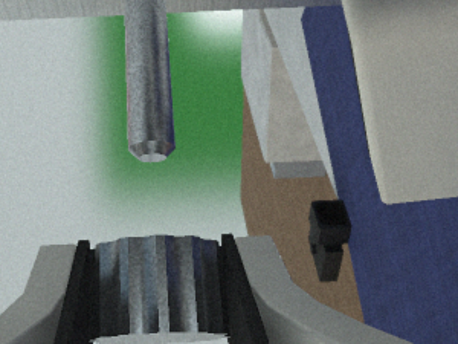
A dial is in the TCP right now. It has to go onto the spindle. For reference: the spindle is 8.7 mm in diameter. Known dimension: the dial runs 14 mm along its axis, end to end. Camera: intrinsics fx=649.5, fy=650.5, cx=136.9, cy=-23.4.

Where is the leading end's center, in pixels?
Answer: (155, 248)
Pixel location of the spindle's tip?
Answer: (152, 158)
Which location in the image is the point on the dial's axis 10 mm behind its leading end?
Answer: (158, 313)
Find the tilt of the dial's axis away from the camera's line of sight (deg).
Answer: 80
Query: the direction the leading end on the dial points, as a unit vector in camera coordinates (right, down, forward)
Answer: [-0.03, -0.84, 0.55]
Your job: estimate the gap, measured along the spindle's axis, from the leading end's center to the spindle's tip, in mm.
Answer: 15.0
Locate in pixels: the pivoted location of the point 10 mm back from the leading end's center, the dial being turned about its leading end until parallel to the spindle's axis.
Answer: (158, 313)
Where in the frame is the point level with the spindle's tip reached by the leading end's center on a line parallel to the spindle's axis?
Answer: (151, 162)
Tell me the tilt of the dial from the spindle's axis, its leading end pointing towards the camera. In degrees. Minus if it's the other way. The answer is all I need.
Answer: 0
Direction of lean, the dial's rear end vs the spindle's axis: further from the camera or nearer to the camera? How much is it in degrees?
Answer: 0°
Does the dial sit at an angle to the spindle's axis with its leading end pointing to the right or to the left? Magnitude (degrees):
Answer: 0°
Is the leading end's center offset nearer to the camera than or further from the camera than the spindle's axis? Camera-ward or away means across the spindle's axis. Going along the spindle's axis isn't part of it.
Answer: further
